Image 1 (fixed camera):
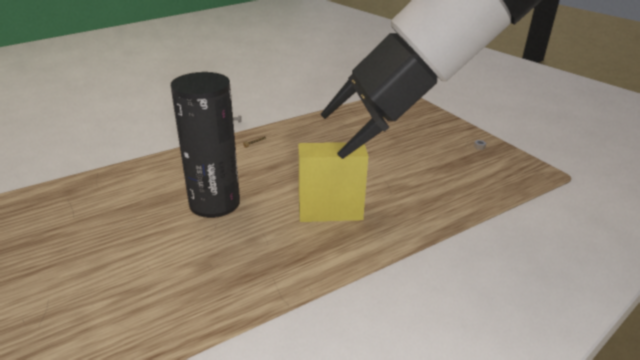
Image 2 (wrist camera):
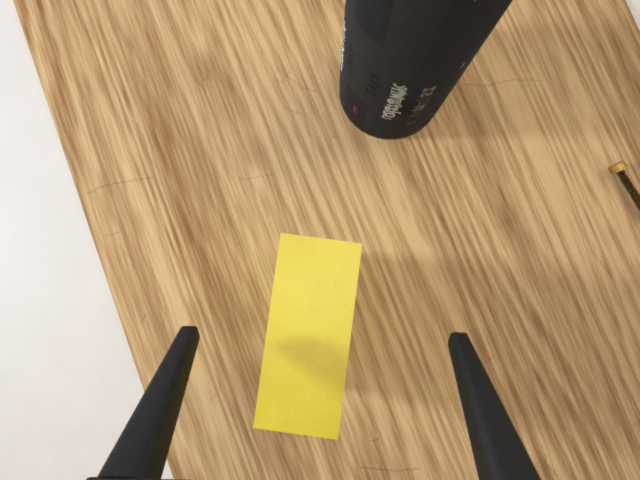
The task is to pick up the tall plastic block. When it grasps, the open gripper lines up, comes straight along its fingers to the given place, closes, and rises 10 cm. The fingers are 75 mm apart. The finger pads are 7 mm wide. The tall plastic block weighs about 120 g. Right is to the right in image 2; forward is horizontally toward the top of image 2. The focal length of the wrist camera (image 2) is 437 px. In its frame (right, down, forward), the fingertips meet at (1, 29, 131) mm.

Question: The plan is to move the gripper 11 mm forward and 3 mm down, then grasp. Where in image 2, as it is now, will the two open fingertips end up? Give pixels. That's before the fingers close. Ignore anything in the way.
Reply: (203, 294) and (446, 300)

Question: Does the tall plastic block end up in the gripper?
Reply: No
